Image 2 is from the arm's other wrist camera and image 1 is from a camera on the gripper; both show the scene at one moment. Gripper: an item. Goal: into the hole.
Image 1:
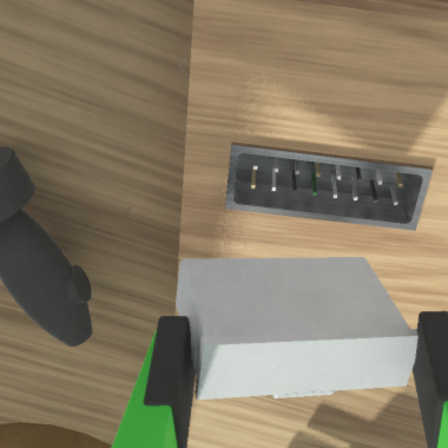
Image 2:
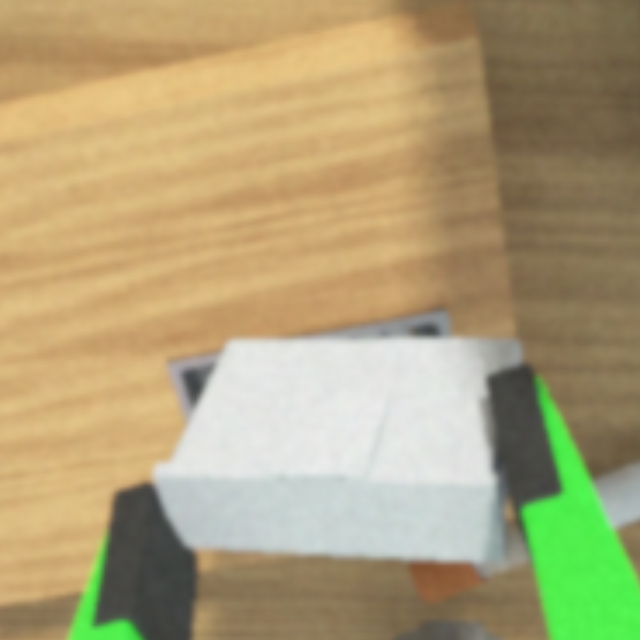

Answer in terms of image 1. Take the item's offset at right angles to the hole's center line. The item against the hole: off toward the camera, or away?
away
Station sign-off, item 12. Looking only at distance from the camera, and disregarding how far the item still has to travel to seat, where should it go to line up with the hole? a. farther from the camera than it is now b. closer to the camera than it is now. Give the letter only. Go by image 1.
b
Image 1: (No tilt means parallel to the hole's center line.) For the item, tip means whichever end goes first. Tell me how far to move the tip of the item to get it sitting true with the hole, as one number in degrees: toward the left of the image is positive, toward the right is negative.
-15°
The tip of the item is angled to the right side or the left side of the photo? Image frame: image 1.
It is angled to the left side.
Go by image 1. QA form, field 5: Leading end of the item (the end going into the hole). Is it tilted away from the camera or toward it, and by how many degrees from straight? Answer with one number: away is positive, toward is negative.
-2°
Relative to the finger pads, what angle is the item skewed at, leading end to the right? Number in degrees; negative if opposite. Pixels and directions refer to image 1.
-15
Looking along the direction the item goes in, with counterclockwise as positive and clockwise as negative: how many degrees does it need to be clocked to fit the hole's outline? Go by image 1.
2°
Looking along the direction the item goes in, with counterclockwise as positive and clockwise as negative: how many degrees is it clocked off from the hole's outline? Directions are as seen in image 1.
-2°
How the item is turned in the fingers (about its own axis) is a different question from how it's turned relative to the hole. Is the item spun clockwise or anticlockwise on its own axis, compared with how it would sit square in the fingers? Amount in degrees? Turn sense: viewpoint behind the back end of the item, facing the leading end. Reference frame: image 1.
Clockwise, 11 degrees
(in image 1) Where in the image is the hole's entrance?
(327, 189)
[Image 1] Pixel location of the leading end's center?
(272, 281)
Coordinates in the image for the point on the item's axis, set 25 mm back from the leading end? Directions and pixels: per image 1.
(311, 365)
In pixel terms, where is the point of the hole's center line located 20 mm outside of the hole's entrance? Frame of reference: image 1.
(332, 243)
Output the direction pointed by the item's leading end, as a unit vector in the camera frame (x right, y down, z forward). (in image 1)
[-0.27, -0.63, 0.73]
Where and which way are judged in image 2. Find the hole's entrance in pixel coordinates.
(314, 378)
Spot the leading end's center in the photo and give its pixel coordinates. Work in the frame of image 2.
(373, 374)
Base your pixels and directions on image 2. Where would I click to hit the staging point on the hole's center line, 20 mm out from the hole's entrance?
(317, 467)
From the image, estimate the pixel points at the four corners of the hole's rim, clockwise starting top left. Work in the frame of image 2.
(178, 370), (438, 321), (449, 386), (199, 431)
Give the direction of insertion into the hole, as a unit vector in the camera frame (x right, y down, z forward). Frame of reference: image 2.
[-0.01, -0.64, 0.77]
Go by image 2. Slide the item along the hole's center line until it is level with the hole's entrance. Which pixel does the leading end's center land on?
(366, 298)
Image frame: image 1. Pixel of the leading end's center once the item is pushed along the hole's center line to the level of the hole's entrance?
(272, 232)
